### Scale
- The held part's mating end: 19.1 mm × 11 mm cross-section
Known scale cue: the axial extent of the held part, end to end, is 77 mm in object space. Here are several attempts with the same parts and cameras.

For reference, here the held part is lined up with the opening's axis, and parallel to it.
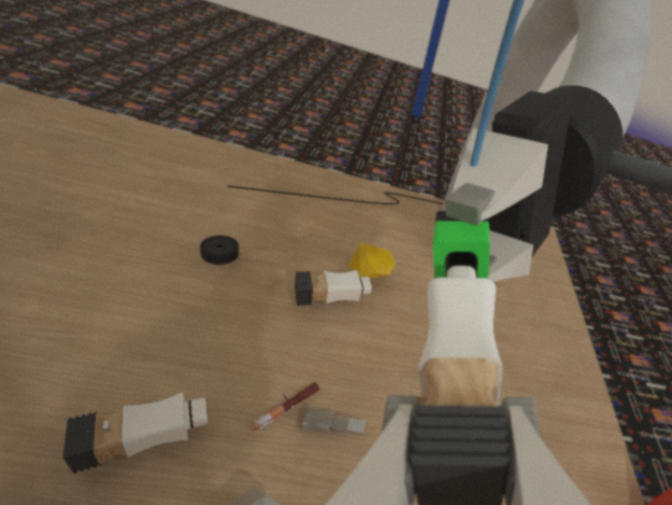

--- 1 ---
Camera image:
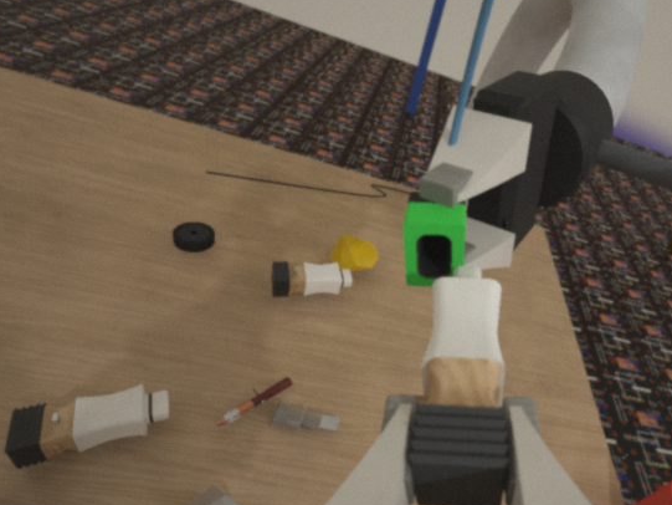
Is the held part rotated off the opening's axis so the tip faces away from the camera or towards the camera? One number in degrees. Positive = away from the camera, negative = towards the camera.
0
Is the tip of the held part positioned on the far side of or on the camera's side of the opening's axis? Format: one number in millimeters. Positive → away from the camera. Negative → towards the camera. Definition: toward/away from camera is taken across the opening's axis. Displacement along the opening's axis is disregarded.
12.4
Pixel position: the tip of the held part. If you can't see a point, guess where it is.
(467, 283)
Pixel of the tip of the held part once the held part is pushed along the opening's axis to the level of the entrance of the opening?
(467, 282)
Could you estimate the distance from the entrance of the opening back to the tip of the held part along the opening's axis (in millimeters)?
0.4 mm

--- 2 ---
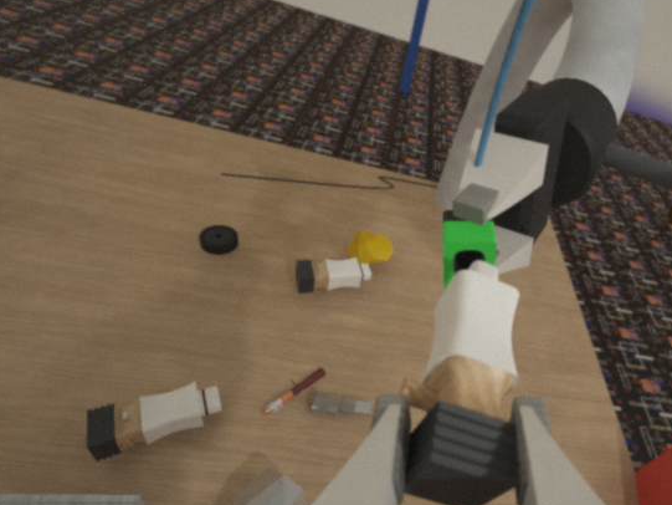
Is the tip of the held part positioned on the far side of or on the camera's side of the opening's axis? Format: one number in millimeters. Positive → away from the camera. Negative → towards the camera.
-10.3
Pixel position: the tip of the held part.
(477, 277)
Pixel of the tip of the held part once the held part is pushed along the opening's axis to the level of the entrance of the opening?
(475, 250)
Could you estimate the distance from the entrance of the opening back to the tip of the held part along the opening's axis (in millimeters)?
16.5 mm

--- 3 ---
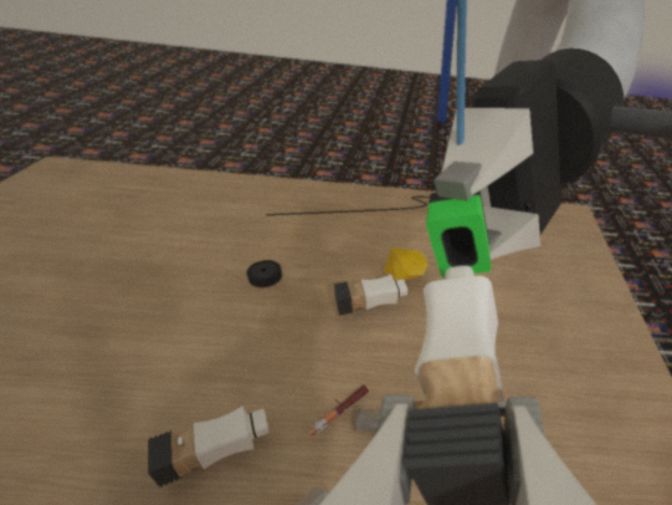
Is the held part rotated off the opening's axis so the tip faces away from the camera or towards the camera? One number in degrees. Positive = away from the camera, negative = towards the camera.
0
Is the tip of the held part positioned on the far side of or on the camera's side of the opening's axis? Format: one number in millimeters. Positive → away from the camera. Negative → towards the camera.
6.6
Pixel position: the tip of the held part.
(462, 283)
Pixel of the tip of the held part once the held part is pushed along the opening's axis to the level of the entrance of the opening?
(462, 260)
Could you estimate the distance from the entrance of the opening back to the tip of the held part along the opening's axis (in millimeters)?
15.1 mm

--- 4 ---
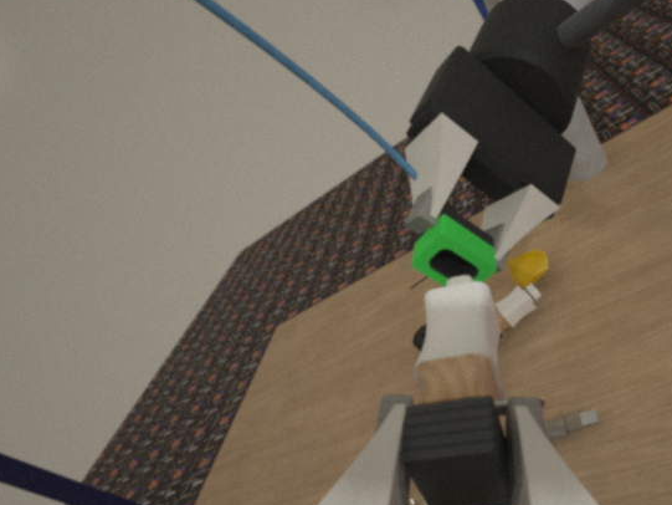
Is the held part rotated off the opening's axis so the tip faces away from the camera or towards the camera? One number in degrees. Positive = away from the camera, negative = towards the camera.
5
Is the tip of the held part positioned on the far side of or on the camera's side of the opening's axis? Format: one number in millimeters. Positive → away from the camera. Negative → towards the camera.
1.8
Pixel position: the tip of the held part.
(463, 293)
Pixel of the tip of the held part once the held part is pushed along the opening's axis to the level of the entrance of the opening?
(463, 271)
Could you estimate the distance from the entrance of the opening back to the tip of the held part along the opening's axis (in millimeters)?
14.3 mm

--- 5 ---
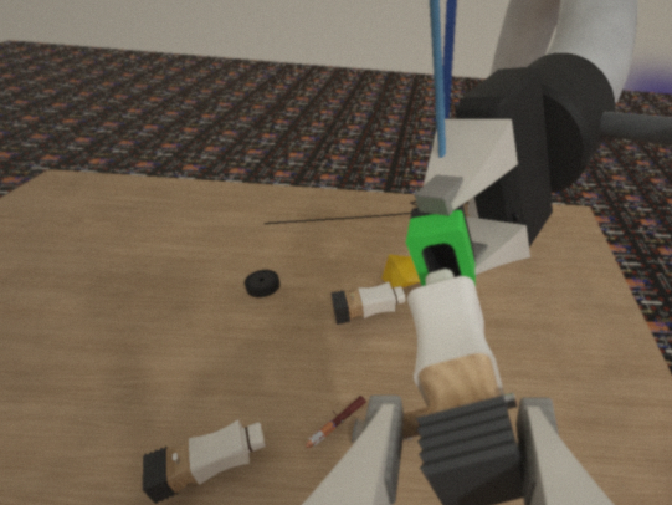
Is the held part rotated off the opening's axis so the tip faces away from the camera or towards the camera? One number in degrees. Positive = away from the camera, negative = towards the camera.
2
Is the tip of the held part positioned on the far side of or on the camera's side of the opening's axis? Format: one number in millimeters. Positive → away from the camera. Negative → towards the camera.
5.7
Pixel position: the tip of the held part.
(442, 287)
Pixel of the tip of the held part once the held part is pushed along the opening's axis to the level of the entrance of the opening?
(443, 275)
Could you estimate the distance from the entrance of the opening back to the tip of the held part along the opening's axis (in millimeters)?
7.8 mm

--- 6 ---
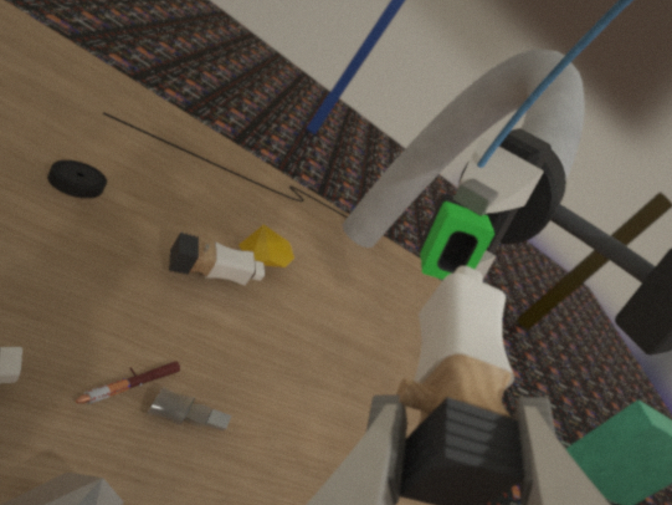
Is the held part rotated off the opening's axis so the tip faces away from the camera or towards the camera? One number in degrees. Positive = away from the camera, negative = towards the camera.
-4
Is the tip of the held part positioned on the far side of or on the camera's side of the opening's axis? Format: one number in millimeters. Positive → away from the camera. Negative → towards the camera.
1.8
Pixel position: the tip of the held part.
(461, 283)
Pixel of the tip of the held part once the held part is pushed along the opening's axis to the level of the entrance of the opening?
(455, 256)
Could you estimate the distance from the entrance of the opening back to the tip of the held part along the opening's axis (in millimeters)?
19.9 mm

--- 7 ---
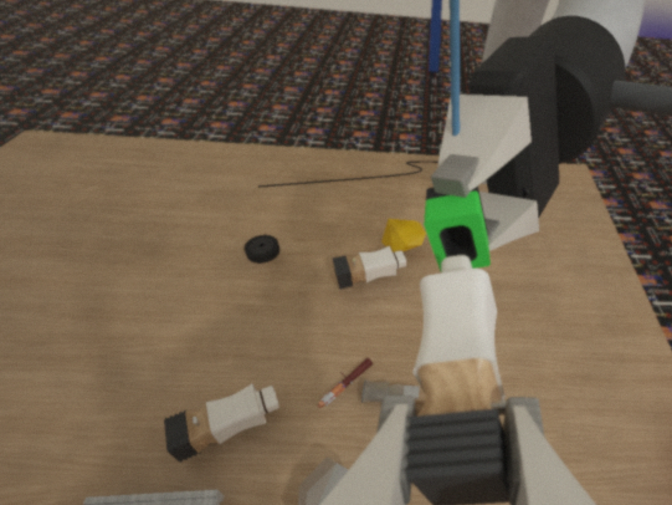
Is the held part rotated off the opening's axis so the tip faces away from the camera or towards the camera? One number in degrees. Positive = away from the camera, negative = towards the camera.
0
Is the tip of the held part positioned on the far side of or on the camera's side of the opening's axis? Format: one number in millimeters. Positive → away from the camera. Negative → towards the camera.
0.0
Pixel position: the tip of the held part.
(459, 272)
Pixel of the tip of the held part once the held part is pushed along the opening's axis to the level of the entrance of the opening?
(458, 245)
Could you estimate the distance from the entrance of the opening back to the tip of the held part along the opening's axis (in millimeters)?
15.4 mm
